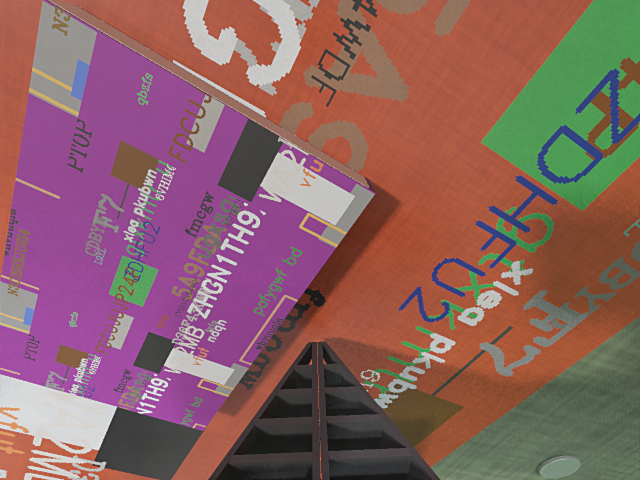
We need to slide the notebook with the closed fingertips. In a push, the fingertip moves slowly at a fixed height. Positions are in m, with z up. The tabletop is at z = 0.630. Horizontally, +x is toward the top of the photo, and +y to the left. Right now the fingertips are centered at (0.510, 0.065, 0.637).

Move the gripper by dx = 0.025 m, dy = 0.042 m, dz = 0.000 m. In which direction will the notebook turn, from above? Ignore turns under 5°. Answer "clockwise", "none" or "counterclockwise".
none
